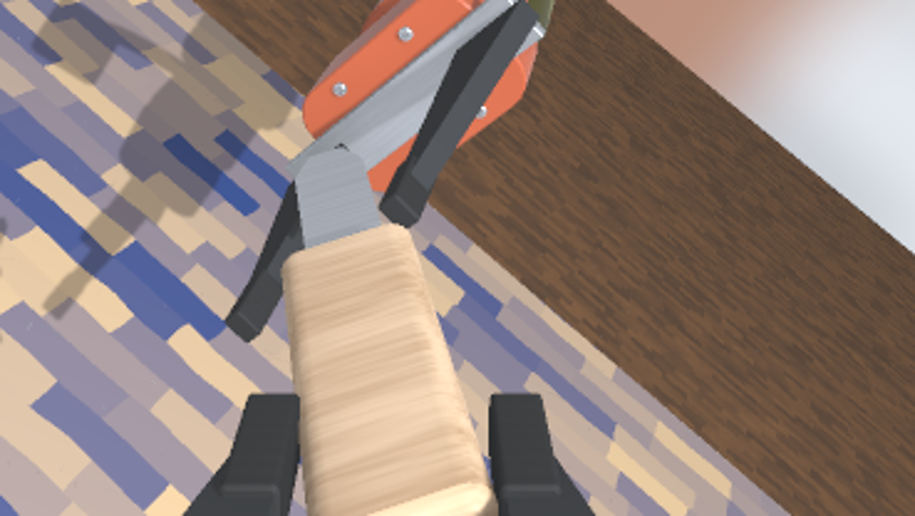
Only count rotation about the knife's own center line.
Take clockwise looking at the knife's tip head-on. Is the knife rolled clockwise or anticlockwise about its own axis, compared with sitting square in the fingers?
clockwise

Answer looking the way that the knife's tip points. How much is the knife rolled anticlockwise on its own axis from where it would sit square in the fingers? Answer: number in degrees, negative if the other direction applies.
14

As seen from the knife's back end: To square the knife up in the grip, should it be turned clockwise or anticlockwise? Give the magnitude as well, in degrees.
14° clockwise

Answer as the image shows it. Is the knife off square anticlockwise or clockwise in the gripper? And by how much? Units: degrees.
14° anticlockwise
